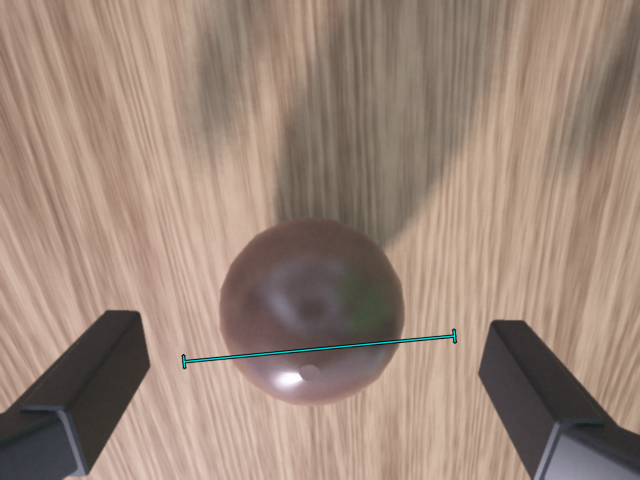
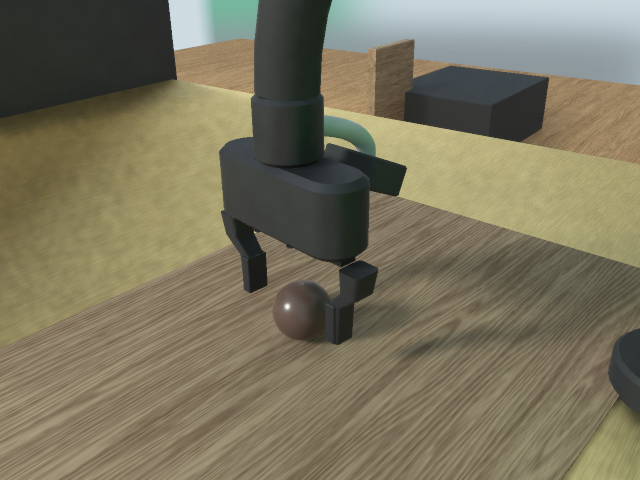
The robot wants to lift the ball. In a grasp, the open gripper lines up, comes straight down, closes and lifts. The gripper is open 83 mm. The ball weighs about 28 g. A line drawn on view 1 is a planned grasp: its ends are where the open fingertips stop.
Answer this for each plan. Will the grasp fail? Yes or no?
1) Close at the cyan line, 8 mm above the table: Yes
